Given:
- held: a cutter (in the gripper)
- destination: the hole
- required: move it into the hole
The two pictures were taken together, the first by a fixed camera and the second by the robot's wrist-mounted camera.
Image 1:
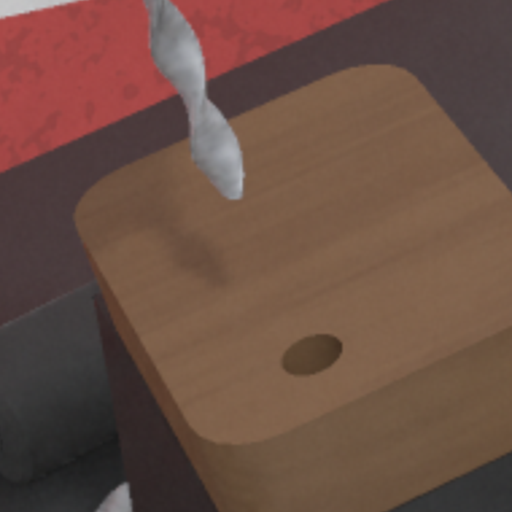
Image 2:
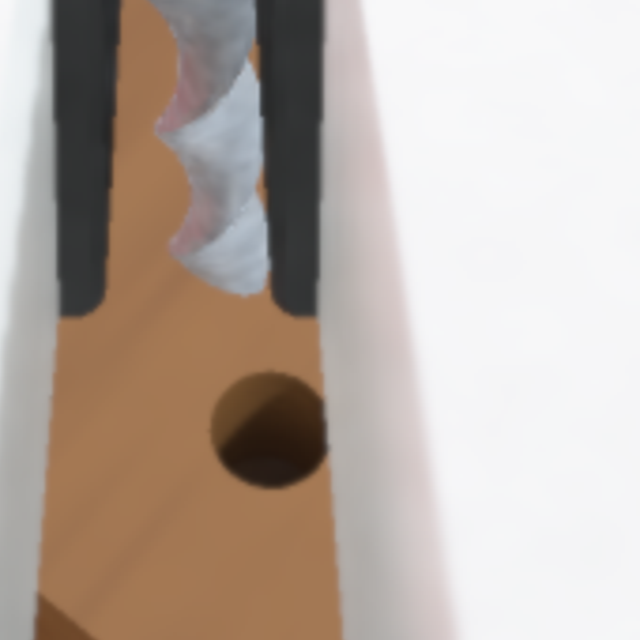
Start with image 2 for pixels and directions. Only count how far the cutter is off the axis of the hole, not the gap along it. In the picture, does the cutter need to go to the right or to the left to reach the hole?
It needs to go to the right.
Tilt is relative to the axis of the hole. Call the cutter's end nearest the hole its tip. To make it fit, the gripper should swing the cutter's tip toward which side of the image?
Left
